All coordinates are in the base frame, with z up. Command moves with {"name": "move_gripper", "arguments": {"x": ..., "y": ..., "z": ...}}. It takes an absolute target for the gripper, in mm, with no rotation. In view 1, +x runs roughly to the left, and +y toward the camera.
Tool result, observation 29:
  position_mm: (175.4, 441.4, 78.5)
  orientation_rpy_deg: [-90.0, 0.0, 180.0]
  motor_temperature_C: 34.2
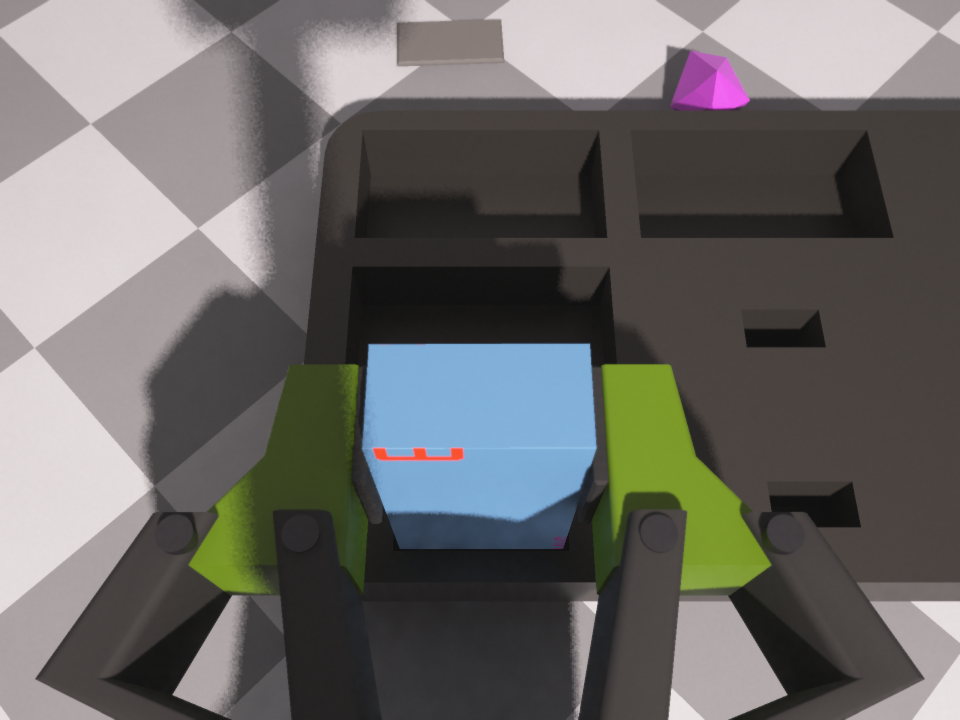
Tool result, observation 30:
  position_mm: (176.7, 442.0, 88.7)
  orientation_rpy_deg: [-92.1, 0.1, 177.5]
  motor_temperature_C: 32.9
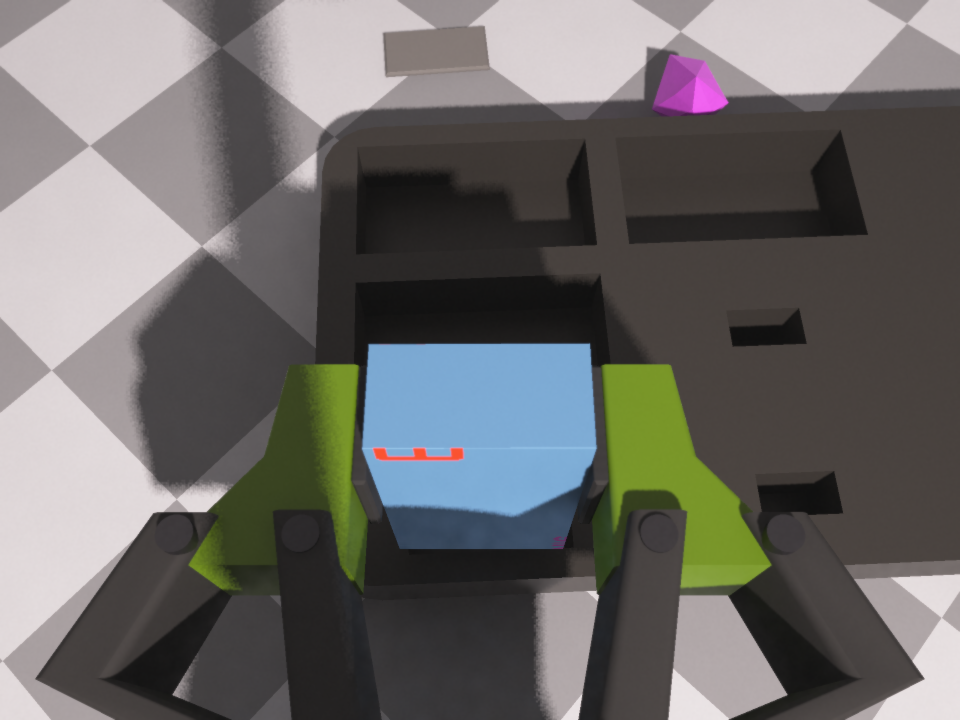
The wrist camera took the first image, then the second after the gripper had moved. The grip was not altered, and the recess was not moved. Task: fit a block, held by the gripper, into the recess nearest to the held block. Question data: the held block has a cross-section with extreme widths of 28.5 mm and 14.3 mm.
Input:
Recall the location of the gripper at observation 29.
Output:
(175.4, 441.4, 78.5)

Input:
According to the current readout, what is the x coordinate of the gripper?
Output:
176.7
